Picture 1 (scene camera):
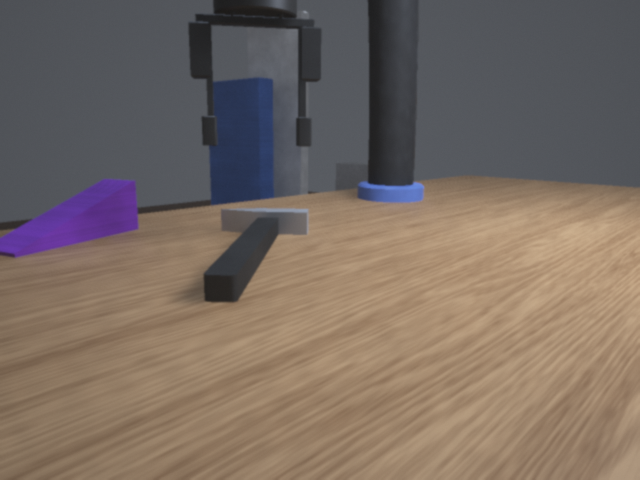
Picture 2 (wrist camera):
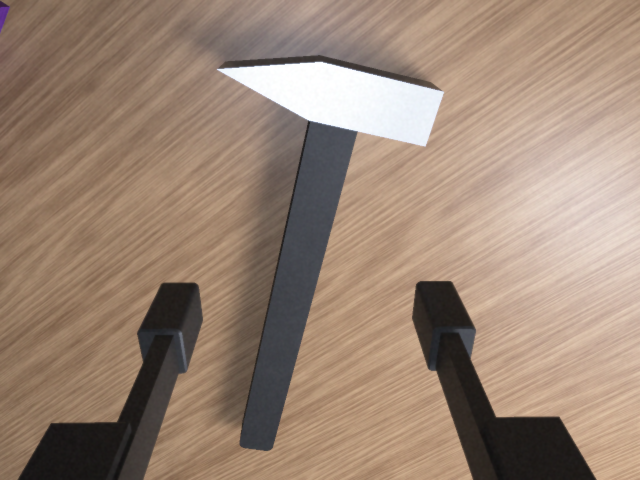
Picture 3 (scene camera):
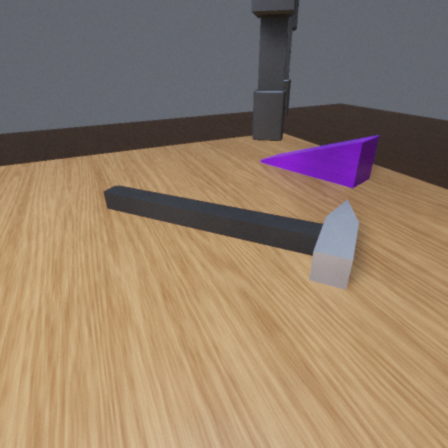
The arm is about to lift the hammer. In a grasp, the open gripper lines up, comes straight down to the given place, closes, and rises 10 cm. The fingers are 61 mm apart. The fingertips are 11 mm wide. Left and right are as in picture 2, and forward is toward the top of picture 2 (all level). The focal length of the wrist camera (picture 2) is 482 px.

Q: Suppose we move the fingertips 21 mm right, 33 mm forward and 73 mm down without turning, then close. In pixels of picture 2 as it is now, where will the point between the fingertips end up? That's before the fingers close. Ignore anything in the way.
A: (359, 122)

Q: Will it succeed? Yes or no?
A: Yes
